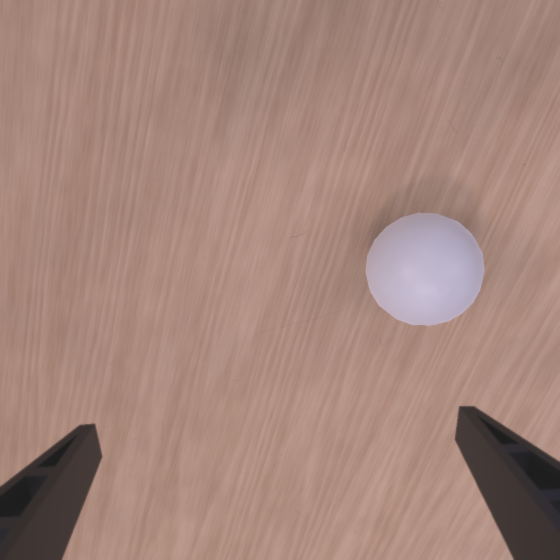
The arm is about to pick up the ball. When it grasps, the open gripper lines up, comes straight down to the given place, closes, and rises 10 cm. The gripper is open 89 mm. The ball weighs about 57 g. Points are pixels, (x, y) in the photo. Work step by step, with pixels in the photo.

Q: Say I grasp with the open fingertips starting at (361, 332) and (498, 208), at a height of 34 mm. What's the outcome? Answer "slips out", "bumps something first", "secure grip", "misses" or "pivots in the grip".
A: Way in: clear.
The fingers overlap it by 23 mm from their tips.
Width at the pads: 55 mm
Once gripped, the pads press on it about 10° from head-on.
Weight: about 57 g
Center of mass: (422, 269), 0 mm horizontally from the middle of where it's gripped
The pads can hold that.
Answer: secure grip
